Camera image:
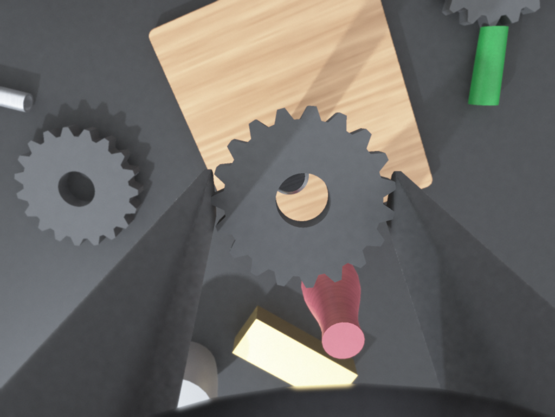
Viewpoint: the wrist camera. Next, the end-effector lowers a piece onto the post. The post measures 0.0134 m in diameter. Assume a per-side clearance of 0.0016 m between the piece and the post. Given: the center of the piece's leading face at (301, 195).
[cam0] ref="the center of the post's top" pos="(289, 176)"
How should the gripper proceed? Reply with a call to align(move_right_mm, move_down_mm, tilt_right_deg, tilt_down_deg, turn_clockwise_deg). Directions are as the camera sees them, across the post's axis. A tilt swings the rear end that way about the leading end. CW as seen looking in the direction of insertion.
align(-3.9, -3.9, 0, 6, 0)
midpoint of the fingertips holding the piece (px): (301, 193)
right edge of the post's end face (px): (305, 176)
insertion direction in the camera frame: [0.01, -0.31, 0.95]
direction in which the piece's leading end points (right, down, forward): [0.00, -0.20, 0.98]
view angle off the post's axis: 13.7°
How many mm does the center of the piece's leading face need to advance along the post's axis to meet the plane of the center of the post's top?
Can't tell exactly when looking along the axis: probably 0 to 16 mm. A look from the side would help.
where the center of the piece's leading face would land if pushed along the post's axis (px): (300, 188)
